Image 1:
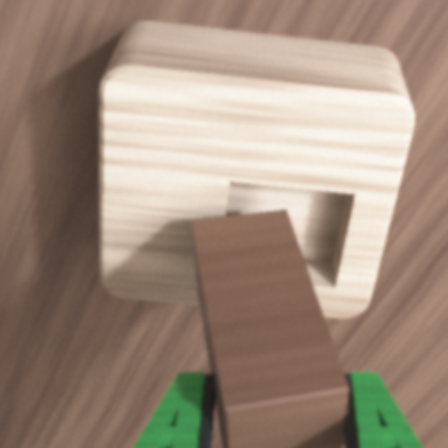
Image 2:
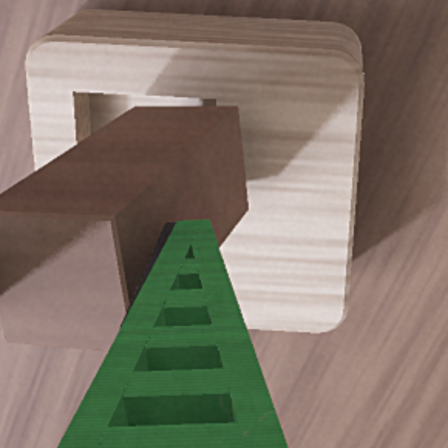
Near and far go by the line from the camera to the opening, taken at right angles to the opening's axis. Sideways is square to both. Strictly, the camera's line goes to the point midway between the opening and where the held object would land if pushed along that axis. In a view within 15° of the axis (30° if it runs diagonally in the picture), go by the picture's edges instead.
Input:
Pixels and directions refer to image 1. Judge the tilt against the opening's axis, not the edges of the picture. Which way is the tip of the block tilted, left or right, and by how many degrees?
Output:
Left, 12 degrees
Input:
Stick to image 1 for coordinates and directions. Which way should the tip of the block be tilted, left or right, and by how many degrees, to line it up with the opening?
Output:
Right, 12 degrees
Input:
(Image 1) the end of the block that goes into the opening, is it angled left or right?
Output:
left
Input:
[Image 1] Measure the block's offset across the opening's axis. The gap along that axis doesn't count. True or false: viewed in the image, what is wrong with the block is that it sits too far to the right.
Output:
False
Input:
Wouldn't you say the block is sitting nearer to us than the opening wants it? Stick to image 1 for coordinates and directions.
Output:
No
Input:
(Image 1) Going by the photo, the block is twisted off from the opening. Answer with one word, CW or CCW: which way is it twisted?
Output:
CCW
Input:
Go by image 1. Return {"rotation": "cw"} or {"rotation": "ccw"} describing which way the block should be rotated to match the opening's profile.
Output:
{"rotation": "cw"}
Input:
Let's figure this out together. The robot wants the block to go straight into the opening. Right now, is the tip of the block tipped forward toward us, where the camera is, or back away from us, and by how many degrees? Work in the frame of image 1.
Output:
Forward toward us, 2 degrees.
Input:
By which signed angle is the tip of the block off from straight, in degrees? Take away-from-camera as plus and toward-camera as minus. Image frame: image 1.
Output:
-2°
